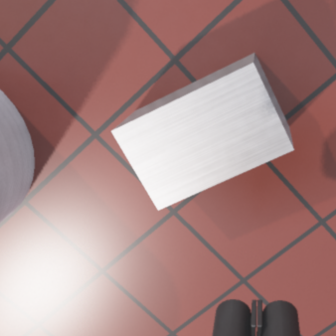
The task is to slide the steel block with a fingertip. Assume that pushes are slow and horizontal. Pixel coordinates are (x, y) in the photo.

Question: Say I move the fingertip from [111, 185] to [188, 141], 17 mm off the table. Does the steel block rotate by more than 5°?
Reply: No.

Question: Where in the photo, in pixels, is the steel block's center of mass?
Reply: [208, 128]
